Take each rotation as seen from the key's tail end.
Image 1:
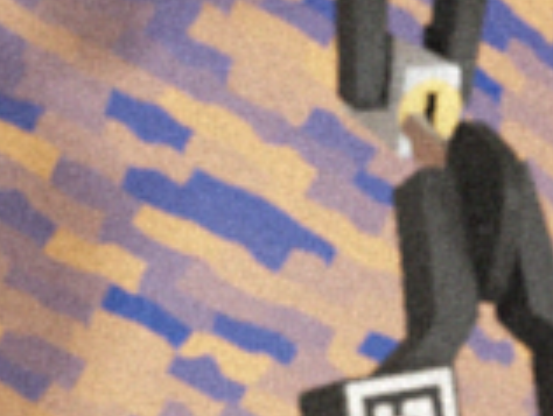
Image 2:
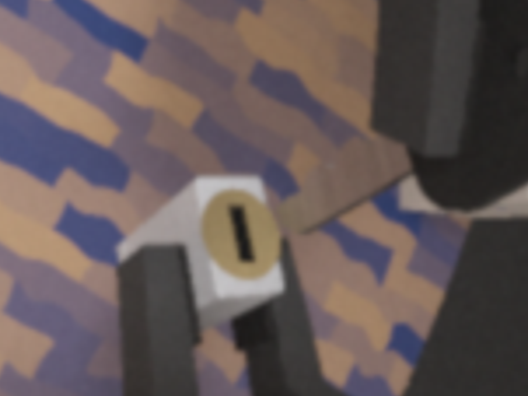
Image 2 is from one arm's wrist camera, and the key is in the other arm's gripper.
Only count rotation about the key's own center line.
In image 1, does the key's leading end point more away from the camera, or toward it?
Away
